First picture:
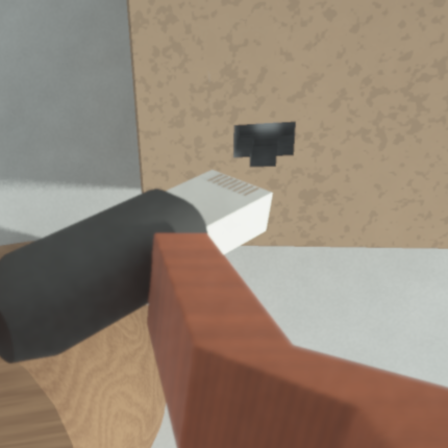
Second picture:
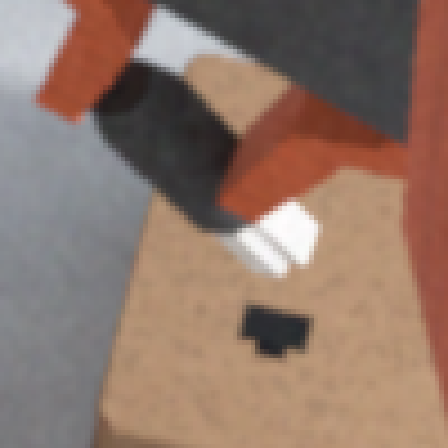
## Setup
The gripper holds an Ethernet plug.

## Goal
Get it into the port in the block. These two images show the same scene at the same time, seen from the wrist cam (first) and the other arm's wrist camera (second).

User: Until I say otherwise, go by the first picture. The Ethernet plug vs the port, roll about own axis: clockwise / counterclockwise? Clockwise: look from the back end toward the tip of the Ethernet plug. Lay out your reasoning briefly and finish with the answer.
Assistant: Across its tip, its midline runs from (236, 222) to (242, 173)
Matched to the port, that would run from (239, 223) to (239, 172)
So it's rolled about 8° clockwise
Answer: clockwise
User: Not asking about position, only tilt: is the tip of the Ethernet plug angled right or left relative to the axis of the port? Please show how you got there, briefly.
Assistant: Tip at (239, 199)
30 mm back along its center line: (97, 271)
If it were straight, that would be at (220, 293)
The difference has a component of 129.8 px left
At about 7.84 px/mm, that's 129.8 / 7.84 = 16.6 mm
Its back end leans asin(16.6 / 30) = 34° that way, so its tip points right
Answer: right
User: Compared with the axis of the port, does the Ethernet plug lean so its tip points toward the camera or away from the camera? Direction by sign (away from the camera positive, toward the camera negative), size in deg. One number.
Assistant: -6
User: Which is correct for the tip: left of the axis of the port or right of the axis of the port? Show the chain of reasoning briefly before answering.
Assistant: Tip at (239, 199), port at (263, 140)
Gap along the axis ≈ 32.7 mm
Pushed straight in, it lands at (251, 140)
Its miss has a component of 12.1 px left
Scale that way ≈ 5.04 px/mm
Offset = 12.1 / 5.04 = 2.4 mm
Answer: left
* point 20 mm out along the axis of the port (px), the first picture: (258, 172)
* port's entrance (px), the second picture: (275, 327)
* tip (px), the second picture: (280, 244)
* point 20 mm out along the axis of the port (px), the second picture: (287, 281)
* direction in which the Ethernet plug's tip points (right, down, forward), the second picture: [0.52, 0.50, 0.69]
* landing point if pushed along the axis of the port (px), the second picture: (262, 323)
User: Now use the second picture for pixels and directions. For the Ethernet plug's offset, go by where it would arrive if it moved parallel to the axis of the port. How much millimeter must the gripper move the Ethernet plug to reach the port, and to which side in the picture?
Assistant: 2.4 mm to the right
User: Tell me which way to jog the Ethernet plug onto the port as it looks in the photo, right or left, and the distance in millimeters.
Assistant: Right, 2.4 millimeters
